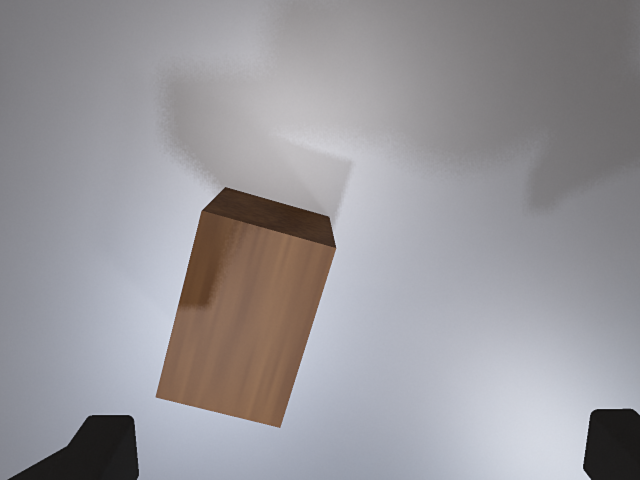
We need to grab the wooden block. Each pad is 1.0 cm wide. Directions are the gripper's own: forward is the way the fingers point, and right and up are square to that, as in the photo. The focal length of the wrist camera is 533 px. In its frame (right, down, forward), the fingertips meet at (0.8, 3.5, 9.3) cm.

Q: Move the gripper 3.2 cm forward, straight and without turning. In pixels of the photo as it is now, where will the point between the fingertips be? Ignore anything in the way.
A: (349, 359)

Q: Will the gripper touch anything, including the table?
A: No.
